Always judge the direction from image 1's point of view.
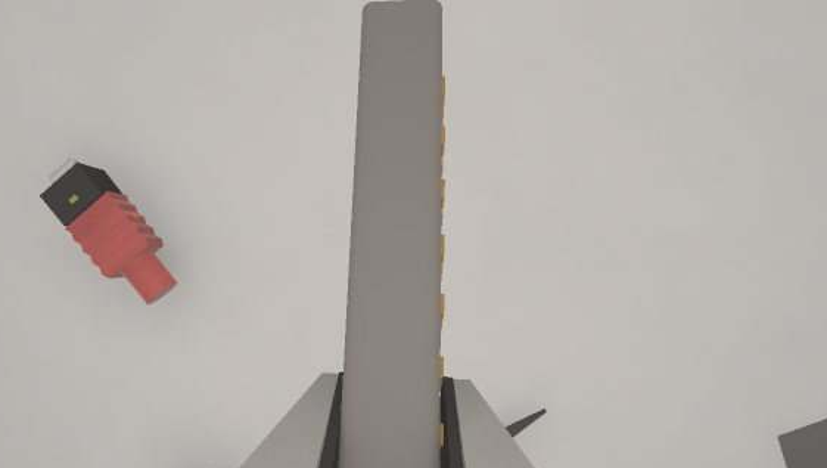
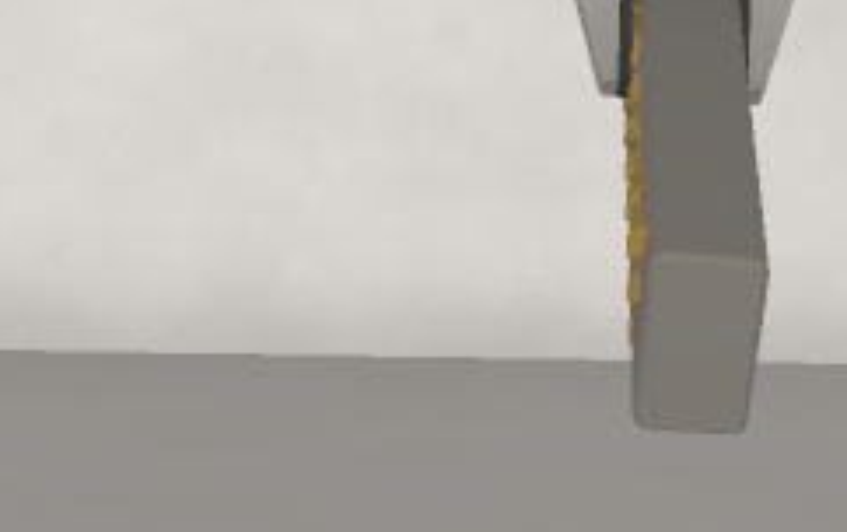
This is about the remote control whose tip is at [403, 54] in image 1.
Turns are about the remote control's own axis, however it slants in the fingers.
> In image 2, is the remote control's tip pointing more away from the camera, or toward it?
Toward

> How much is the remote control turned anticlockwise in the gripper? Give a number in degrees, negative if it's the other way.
3
